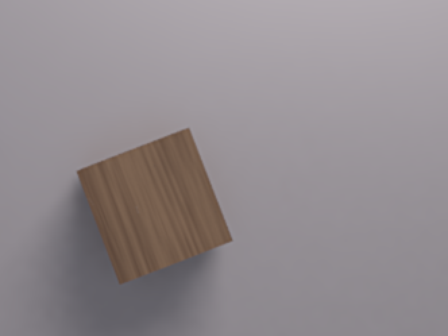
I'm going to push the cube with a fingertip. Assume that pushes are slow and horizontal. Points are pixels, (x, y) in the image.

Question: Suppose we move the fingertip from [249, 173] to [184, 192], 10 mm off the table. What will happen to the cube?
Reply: It slides along with almost no turn.
